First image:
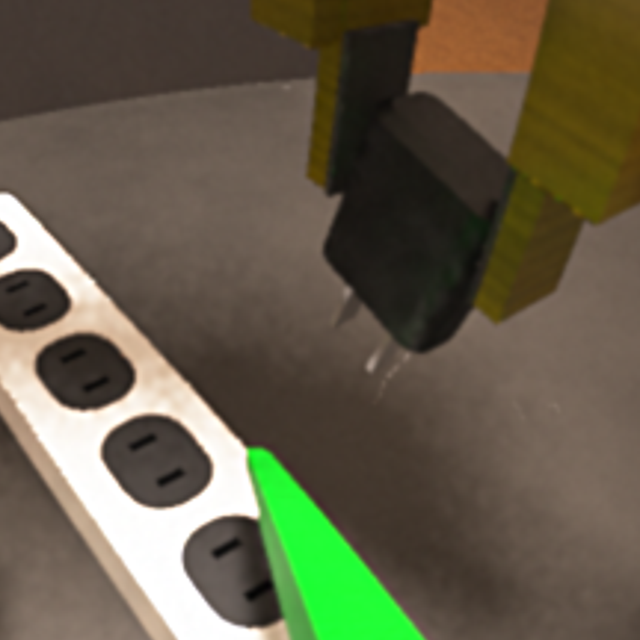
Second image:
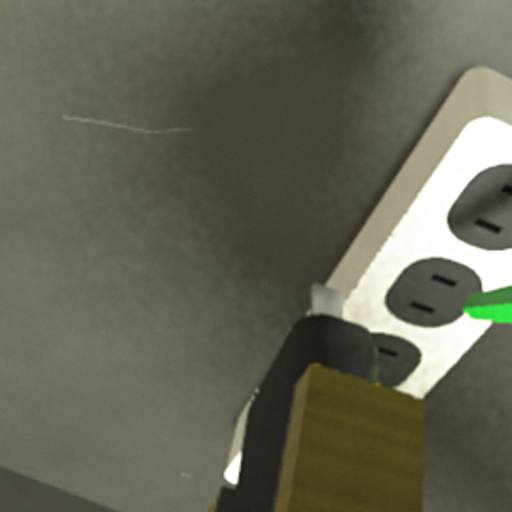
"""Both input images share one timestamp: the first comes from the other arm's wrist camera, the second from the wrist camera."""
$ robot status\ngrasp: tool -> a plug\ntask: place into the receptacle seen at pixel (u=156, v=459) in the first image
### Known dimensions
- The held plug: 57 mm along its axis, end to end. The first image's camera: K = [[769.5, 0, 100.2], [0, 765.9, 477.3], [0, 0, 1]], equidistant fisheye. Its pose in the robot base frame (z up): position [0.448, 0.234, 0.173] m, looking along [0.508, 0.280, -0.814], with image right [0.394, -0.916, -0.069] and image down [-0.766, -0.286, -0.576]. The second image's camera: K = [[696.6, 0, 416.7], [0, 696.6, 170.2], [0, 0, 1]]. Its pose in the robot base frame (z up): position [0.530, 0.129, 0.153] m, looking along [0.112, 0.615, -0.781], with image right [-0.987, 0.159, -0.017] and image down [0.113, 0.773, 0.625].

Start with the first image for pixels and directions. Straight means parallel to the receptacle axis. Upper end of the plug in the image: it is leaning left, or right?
right

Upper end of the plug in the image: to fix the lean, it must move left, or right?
left

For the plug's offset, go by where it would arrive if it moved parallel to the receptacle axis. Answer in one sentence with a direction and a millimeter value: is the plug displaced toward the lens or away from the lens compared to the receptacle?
It is displaced 11 mm away from the lens.

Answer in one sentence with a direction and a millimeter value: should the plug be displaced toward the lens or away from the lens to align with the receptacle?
It should be displaced 11 mm toward the lens.

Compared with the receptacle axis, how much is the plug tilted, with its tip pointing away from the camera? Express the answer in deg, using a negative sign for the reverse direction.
+9.1

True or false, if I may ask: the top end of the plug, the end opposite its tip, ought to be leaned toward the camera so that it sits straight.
False

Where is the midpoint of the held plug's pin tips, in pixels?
x=360, y=342

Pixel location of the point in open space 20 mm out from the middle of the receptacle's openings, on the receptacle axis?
x=155, y=406

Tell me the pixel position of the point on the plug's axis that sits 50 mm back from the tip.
x=447, y=173

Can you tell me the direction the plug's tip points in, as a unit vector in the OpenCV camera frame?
[-0.03, 0.42, 0.91]

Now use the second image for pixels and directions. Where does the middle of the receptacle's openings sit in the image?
x=433, y=294

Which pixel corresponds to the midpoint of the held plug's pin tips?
x=315, y=311

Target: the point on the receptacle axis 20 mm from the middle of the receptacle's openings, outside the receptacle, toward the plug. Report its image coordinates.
x=433, y=353

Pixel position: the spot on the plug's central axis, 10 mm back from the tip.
x=313, y=345

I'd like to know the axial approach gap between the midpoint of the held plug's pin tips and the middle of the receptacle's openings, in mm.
37 mm

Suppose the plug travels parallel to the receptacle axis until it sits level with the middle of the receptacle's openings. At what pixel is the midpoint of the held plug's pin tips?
x=334, y=194

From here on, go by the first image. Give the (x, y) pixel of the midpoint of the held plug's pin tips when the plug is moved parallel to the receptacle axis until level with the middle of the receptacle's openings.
x=332, y=448
